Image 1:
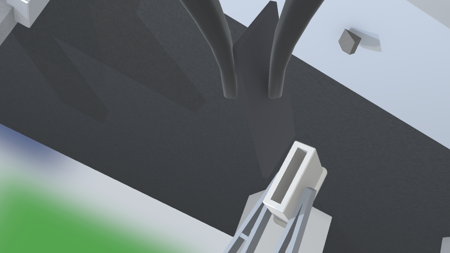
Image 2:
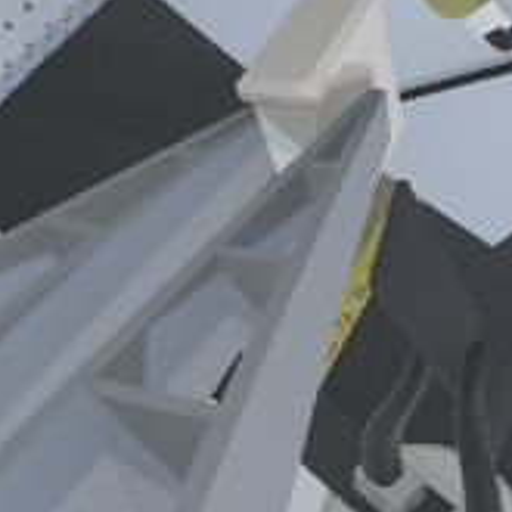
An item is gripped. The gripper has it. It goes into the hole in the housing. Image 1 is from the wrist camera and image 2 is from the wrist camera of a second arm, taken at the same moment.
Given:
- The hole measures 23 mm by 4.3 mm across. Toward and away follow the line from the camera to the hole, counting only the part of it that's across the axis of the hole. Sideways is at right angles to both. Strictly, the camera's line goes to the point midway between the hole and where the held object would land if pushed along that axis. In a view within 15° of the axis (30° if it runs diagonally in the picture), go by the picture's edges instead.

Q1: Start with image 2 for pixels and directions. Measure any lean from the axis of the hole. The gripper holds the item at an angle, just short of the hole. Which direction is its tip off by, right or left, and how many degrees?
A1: Left, 9 degrees

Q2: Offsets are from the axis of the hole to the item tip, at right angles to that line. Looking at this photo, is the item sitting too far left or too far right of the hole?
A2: It's sitting too far right.

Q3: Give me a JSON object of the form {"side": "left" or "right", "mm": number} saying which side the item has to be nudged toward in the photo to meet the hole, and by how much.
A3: {"side": "left", "mm": 3}

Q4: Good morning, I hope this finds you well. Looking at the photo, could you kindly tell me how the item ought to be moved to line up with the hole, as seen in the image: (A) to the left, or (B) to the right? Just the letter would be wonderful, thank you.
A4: A

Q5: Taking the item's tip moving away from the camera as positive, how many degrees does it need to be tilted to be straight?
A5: 11°

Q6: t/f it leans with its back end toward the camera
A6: false
